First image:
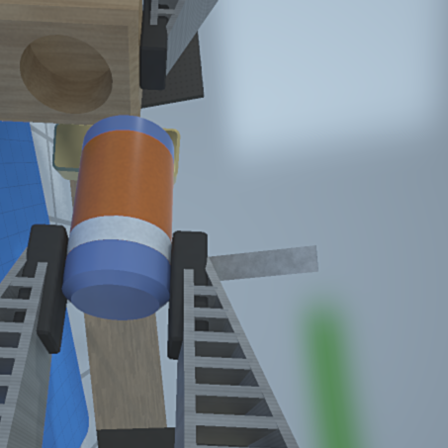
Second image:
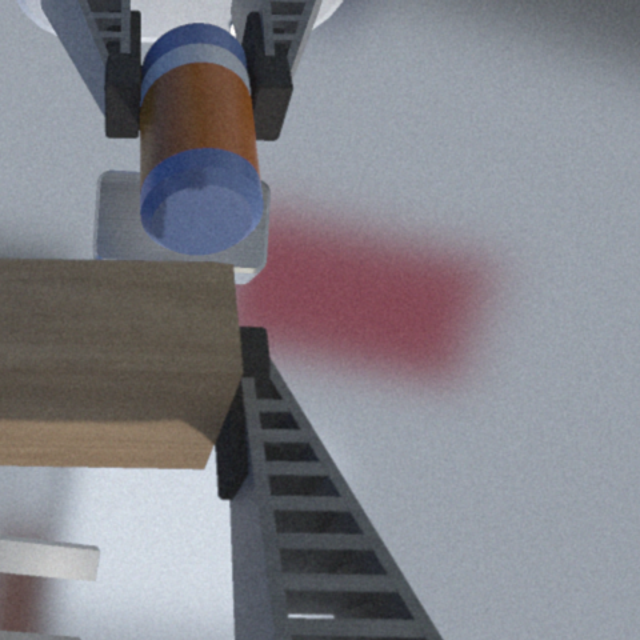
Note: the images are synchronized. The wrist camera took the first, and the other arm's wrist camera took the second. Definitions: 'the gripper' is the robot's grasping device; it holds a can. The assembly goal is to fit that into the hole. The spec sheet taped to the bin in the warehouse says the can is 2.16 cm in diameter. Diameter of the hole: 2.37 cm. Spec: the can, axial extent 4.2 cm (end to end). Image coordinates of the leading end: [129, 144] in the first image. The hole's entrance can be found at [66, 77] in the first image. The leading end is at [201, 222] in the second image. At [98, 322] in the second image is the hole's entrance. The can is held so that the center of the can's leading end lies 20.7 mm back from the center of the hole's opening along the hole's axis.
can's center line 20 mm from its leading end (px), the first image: [123, 213]
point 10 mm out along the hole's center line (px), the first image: [61, 106]
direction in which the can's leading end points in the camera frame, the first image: [0.04, -0.90, 0.43]
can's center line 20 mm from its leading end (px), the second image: [196, 142]
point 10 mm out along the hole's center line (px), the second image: [100, 272]
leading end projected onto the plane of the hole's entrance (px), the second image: [207, 321]
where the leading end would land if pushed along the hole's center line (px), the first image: [134, 83]
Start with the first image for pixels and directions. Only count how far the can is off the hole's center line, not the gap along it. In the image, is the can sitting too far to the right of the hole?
Yes
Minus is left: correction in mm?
-17.3 mm
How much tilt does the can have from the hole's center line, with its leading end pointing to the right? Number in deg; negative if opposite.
0
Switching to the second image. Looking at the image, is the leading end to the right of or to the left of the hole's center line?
right
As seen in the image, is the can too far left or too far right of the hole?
Too far right
